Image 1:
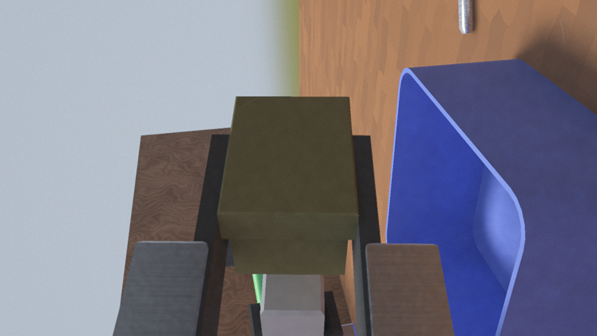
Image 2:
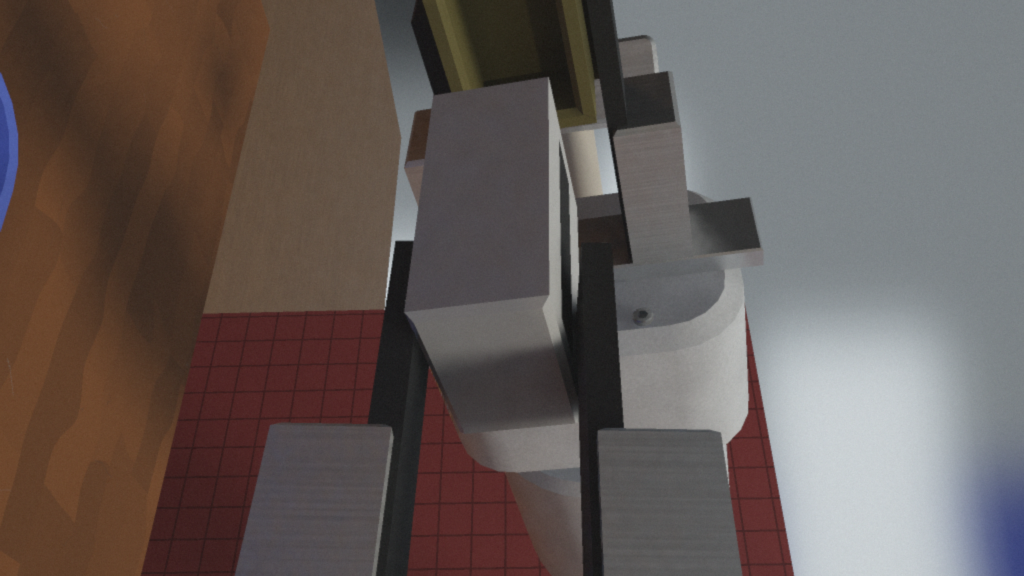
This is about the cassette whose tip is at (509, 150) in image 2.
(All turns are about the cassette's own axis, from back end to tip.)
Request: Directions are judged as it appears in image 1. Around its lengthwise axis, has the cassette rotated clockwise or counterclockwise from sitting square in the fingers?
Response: clockwise
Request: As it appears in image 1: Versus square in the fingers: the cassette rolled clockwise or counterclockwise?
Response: clockwise
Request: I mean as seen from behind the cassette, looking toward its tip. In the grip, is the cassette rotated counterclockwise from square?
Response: yes
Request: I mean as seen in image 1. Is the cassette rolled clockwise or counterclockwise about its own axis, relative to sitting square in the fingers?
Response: clockwise
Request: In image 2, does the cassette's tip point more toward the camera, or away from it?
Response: away
